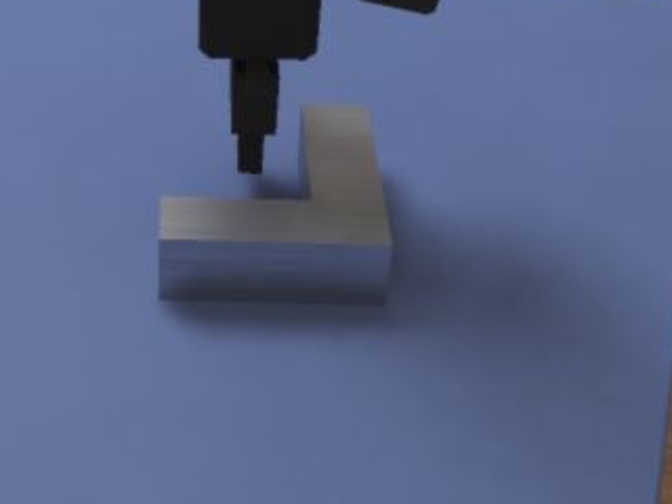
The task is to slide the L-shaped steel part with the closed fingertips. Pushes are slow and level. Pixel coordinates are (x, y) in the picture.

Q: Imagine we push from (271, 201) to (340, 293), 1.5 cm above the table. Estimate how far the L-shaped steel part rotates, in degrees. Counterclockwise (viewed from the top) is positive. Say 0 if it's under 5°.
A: 19
